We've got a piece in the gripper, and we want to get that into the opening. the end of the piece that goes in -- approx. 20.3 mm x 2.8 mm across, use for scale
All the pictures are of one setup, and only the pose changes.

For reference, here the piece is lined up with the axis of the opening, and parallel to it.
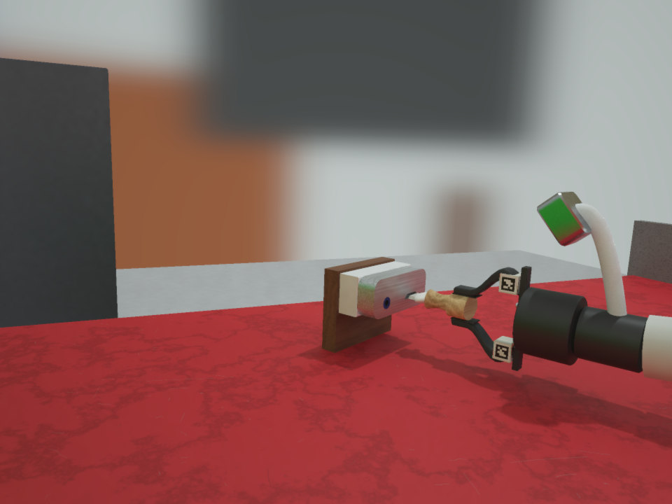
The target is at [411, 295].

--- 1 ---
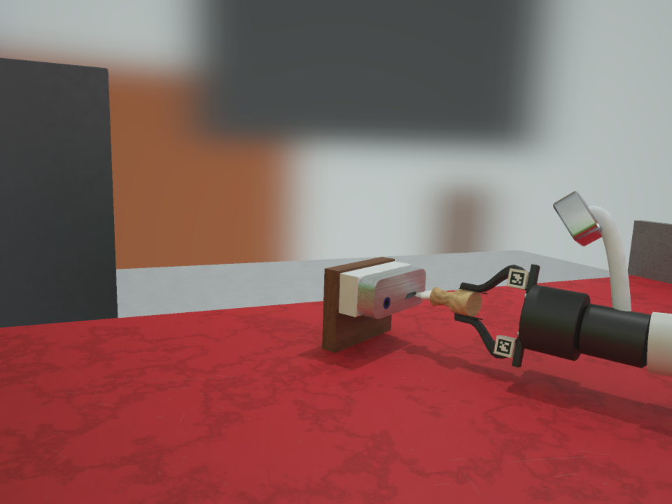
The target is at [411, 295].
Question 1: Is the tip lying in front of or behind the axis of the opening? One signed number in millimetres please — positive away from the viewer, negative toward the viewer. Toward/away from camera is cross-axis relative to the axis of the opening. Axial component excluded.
14.8

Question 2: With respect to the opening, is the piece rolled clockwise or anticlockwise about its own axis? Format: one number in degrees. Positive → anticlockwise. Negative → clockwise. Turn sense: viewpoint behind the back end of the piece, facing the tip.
-2

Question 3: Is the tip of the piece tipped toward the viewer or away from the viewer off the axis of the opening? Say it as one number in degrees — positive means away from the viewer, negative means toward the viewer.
6

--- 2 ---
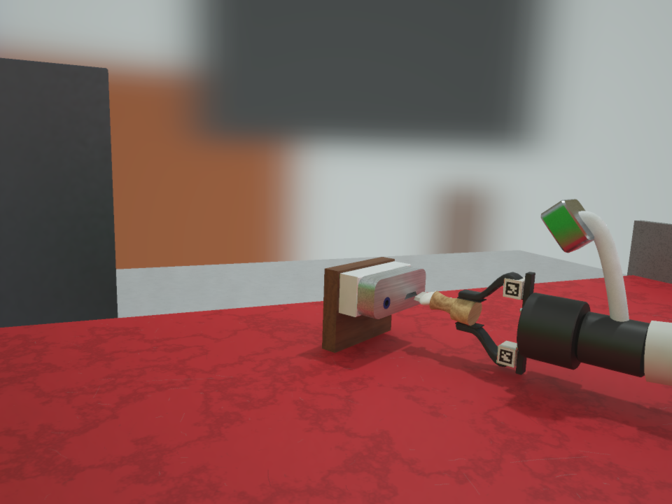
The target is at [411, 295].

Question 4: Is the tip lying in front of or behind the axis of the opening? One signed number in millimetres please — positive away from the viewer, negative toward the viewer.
10.0

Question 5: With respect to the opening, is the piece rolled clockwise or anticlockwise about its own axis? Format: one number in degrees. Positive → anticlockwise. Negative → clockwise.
10

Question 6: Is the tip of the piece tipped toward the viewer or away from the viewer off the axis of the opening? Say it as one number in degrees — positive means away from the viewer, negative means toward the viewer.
-1

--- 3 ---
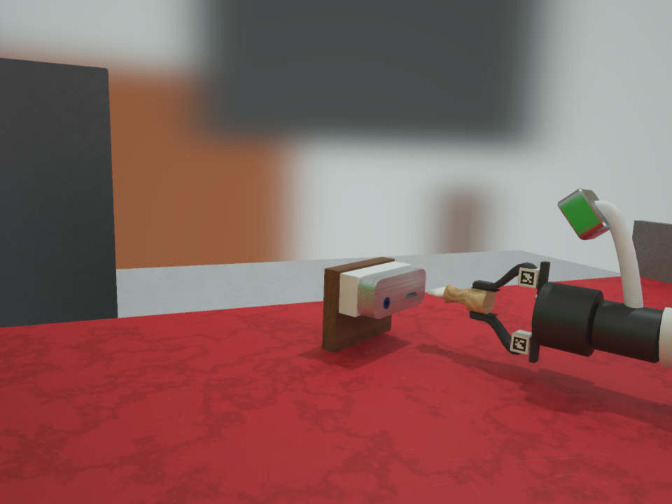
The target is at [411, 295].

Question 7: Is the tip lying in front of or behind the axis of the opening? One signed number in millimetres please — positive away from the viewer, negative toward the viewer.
25.2

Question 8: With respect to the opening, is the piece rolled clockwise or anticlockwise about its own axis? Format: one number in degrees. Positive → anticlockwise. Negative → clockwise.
2

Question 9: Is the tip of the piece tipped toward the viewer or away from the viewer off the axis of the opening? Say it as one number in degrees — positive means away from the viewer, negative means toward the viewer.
0

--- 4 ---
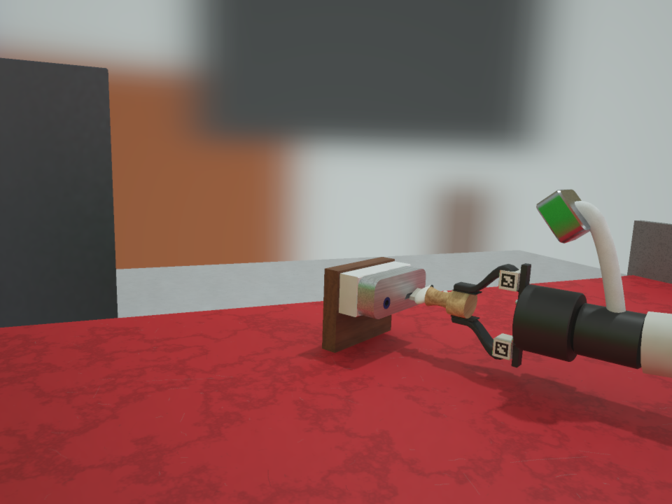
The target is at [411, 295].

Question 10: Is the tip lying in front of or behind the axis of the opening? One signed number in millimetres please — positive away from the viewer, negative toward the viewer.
2.5

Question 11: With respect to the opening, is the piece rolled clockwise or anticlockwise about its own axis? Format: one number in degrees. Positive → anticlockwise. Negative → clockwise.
23

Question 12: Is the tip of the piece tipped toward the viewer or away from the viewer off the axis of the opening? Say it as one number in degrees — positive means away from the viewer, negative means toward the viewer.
0

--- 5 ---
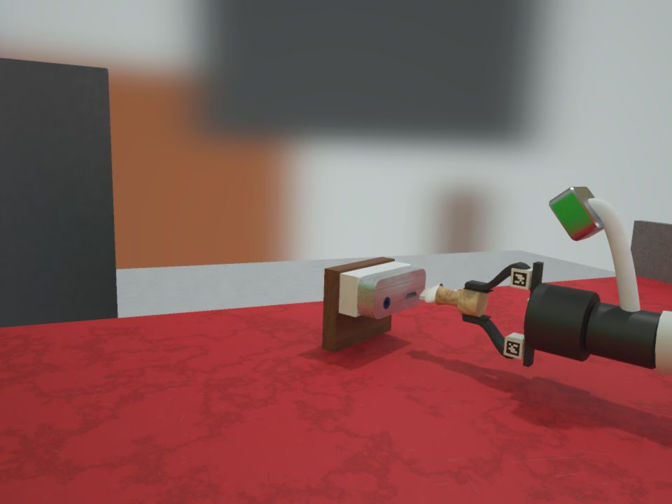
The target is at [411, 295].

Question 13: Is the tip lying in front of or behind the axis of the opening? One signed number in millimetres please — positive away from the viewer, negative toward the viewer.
3.7

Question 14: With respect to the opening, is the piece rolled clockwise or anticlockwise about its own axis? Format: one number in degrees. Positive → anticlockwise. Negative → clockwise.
24

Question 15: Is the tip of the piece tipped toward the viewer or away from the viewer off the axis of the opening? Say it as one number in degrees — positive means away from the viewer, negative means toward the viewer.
-1

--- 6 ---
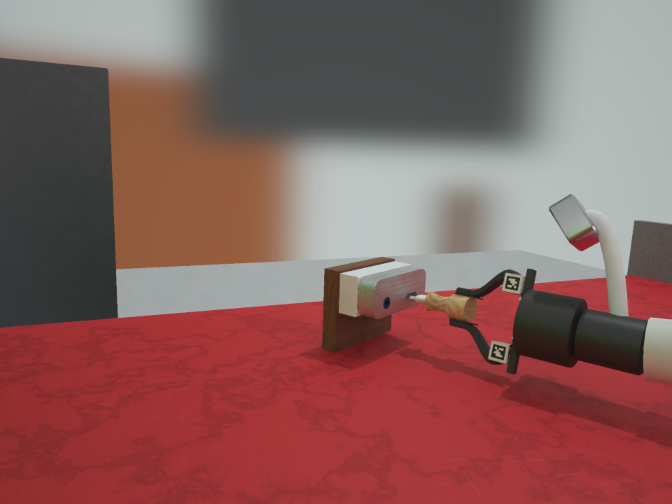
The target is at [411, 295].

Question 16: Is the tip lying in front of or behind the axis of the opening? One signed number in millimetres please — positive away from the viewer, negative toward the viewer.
2.0

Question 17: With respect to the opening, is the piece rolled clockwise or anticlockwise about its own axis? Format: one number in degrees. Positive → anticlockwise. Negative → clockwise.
-17

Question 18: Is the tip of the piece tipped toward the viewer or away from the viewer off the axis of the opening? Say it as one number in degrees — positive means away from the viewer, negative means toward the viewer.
1

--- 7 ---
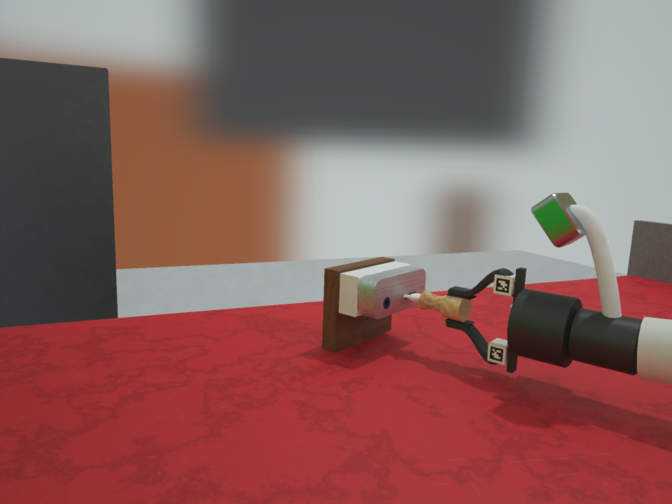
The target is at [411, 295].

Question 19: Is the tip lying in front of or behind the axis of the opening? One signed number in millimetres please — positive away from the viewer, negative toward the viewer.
-6.2

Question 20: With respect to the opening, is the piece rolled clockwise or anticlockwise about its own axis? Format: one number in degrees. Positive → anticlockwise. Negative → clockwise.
-14

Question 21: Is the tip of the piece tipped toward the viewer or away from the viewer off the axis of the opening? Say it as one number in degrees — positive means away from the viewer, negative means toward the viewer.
0
